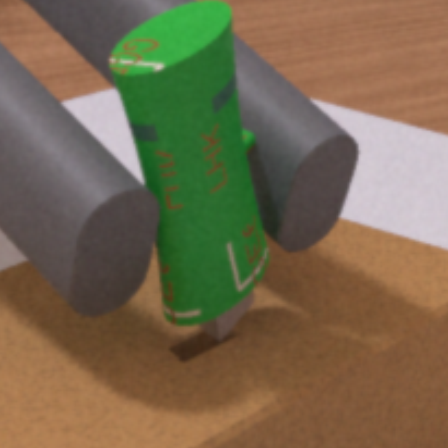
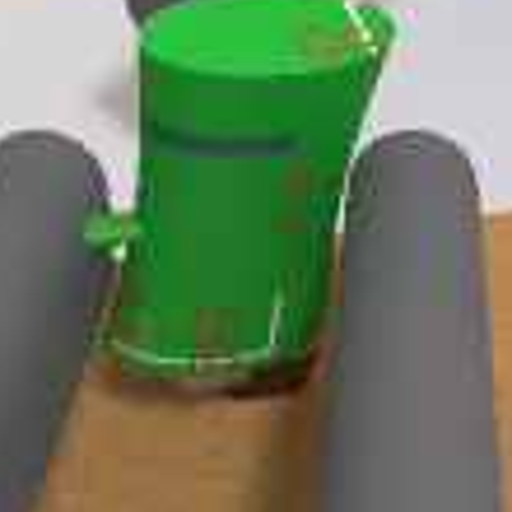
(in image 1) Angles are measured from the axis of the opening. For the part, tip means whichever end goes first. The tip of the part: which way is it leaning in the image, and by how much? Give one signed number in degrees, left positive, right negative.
-8°
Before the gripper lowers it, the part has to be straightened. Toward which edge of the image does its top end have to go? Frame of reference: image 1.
Right
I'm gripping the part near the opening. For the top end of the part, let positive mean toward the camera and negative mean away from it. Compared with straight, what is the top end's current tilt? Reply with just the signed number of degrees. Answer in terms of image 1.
8
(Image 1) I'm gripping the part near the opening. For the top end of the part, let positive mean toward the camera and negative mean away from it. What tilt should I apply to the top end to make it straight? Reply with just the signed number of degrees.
-8
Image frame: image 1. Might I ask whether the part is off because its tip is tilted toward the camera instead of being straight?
No
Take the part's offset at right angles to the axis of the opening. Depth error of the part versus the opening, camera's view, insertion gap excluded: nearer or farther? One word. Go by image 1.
farther
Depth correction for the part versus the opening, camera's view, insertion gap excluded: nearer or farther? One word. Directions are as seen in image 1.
nearer
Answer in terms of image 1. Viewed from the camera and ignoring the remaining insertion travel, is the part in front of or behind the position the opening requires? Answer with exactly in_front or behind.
behind
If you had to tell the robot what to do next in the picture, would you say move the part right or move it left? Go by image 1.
I'd say move it left.
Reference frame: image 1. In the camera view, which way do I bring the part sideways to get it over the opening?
To the left
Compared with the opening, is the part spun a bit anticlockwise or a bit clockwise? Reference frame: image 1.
anticlockwise
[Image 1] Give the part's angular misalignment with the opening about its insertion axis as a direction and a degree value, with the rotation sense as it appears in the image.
anticlockwise 12 deg
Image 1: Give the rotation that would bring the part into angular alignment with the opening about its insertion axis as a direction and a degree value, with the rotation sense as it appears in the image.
clockwise 12 deg
